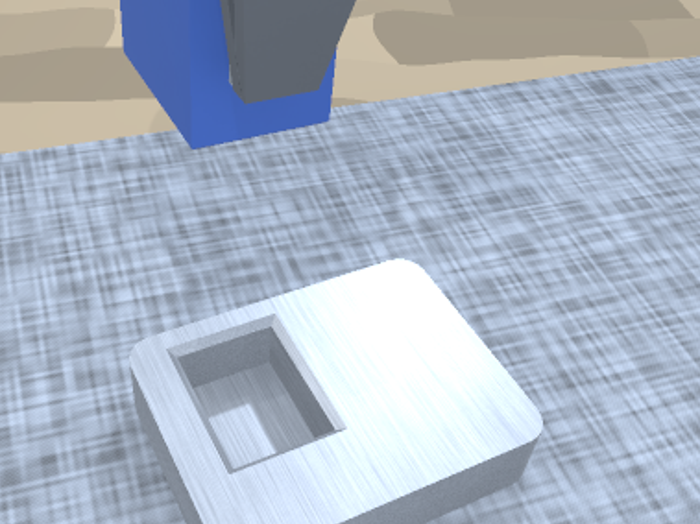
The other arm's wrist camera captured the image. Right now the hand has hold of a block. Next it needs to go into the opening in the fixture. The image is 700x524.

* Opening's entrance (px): [254, 387]
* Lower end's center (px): [221, 87]
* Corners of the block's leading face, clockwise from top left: [127, 55], [244, 36], [324, 122], [193, 149]
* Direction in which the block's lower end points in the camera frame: [-0.06, 0.75, 0.66]
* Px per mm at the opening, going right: 4.3

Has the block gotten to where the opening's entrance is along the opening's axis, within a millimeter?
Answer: No
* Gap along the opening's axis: 83.4 mm
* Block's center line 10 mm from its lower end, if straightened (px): [221, 32]
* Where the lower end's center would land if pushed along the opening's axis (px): [223, 398]

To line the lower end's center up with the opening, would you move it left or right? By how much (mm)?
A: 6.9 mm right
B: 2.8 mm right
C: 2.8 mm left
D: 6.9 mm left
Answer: A

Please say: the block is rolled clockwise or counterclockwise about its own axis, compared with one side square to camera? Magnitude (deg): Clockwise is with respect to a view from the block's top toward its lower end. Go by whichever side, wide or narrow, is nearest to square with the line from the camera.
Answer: Counterclockwise, 23°

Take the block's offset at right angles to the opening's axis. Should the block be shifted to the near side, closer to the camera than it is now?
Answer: No

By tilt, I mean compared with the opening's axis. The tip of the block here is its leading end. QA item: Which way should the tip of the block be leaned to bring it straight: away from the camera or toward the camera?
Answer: The tip should be leaned 4° away from the camera.

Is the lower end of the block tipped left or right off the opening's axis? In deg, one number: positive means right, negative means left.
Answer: -1
